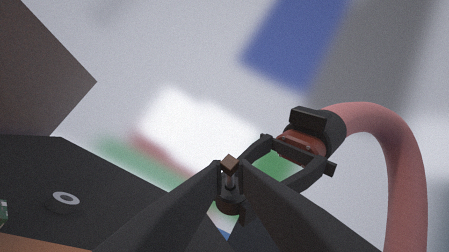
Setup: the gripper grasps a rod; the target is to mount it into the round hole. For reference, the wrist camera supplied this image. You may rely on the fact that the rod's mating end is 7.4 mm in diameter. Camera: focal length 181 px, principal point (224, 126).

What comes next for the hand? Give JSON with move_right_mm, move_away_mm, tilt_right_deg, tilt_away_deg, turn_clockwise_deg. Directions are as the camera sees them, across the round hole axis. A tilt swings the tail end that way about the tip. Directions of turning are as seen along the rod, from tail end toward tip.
{"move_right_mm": 0.1, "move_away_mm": 0.0, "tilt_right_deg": 0, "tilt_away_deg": 20, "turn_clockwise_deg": 0}
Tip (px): (230, 184)
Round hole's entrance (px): (230, 186)
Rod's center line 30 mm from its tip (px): (229, 167)
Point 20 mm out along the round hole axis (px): (230, 169)
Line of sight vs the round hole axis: 43°
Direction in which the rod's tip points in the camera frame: [0.03, 0.66, 0.75]
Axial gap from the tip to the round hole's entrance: 2 mm
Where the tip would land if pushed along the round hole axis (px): (230, 186)
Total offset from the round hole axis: 0 mm
